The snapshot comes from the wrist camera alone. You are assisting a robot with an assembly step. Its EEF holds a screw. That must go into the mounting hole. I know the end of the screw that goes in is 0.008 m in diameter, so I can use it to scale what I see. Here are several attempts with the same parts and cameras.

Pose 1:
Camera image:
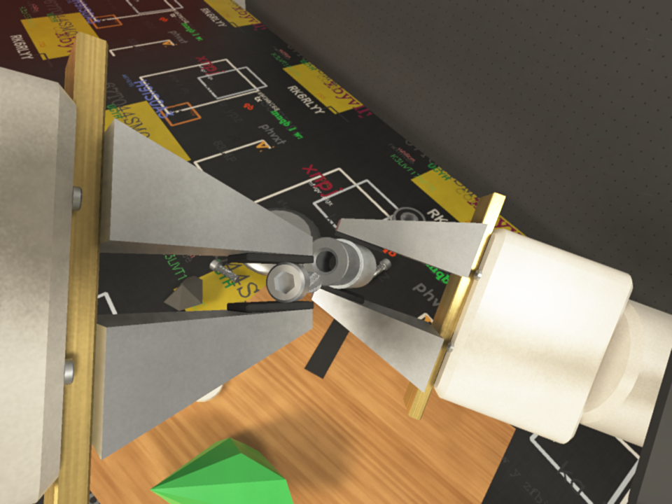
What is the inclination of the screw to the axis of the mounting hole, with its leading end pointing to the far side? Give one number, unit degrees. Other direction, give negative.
6
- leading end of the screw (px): (312, 282)
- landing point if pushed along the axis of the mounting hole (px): (319, 282)

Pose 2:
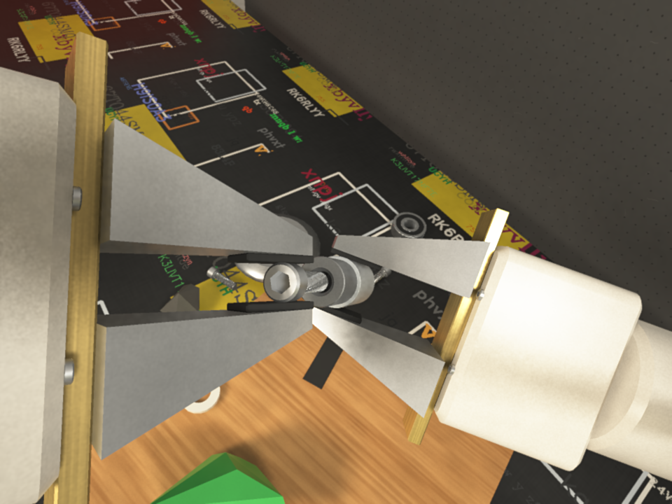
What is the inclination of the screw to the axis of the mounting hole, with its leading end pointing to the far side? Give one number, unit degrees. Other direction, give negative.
0
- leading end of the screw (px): (318, 281)
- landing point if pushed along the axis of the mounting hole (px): (320, 281)
